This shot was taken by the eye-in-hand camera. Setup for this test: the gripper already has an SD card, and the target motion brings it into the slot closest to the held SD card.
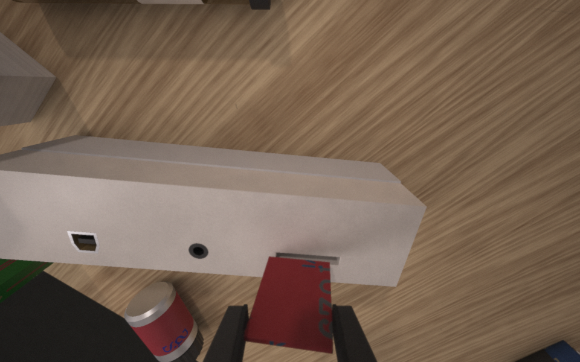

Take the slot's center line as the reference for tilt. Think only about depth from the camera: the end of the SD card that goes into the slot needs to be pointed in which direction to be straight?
Toward the camera
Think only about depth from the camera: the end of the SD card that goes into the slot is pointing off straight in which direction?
Away from the camera
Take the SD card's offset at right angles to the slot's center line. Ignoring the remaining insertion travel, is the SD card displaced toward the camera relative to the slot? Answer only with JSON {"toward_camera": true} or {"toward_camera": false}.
{"toward_camera": true}
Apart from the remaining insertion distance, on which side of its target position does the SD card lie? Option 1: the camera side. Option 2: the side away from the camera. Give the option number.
1
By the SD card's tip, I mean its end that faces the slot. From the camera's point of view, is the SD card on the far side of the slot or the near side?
The near side
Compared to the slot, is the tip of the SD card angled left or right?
Right.
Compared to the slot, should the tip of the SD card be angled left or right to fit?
Left.
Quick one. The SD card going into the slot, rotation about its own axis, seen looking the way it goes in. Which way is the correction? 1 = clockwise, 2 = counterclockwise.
1
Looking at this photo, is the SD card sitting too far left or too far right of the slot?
It's sitting too far left.
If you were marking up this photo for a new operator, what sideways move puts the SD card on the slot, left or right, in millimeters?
Right, 3.7 mm
